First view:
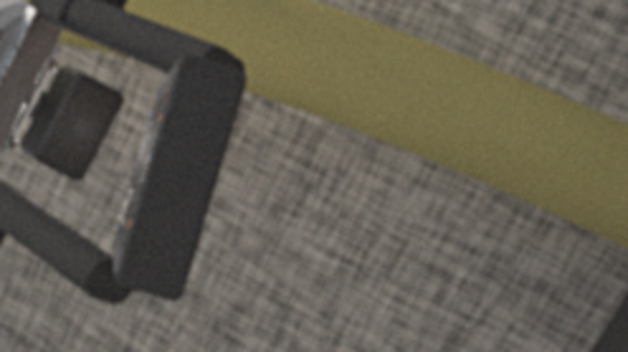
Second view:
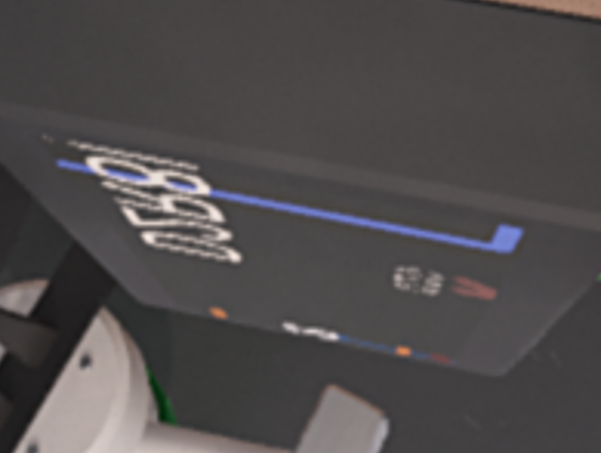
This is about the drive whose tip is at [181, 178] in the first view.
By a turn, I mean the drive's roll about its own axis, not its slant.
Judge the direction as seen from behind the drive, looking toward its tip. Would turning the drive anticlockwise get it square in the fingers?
Yes
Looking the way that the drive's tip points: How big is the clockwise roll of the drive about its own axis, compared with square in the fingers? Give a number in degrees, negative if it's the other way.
11
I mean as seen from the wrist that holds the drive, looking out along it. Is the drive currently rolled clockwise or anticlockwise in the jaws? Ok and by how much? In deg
11 degrees clockwise
